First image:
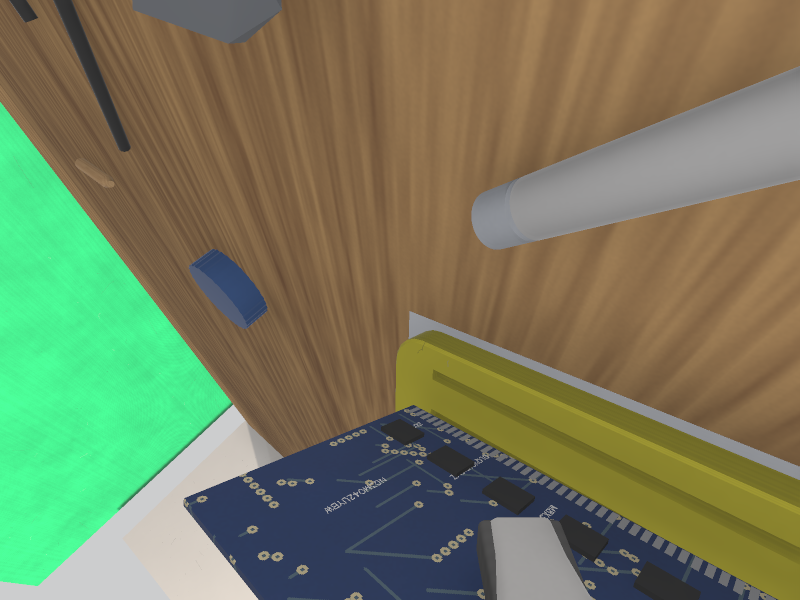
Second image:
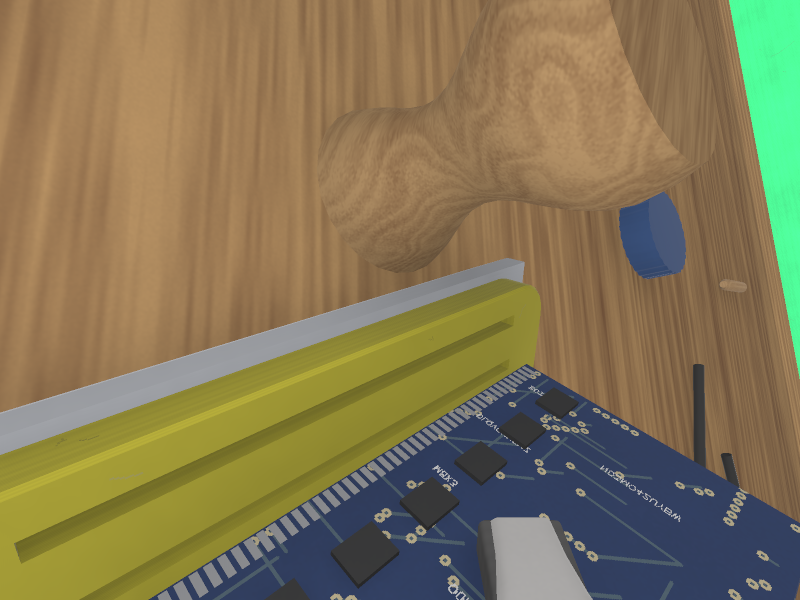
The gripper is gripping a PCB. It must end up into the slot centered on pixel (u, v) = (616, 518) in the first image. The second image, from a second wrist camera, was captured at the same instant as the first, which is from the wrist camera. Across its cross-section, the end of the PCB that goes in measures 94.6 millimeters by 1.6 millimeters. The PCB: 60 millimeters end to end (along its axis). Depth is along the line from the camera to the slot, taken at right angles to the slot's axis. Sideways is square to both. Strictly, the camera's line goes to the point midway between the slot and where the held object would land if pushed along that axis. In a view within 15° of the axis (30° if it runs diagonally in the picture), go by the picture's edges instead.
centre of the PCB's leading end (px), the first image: (591, 503)
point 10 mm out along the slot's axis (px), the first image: (595, 549)
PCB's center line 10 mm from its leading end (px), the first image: (570, 526)
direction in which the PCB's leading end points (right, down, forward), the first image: [0.68, -0.11, 0.72]
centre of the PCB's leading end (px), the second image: (387, 452)
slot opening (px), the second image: (361, 447)
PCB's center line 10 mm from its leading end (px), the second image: (425, 487)
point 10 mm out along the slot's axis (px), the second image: (400, 475)
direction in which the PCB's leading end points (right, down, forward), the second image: [-0.68, -0.42, 0.60]
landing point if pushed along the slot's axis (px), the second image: (380, 447)
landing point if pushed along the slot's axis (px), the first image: (595, 497)
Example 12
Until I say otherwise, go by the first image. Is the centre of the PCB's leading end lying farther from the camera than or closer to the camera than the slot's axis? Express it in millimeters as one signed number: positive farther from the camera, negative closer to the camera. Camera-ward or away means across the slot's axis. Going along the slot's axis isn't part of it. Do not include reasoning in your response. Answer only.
-1.1
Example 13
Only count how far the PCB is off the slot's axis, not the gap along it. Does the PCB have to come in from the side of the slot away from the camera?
No
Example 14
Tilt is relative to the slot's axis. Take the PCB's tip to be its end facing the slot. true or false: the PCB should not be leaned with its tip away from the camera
true
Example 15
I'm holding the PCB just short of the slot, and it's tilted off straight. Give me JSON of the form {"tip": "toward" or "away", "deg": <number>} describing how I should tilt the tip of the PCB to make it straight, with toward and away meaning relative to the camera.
{"tip": "toward", "deg": 9}
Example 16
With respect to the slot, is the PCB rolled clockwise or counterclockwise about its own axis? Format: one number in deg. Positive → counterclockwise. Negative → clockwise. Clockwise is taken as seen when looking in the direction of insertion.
1
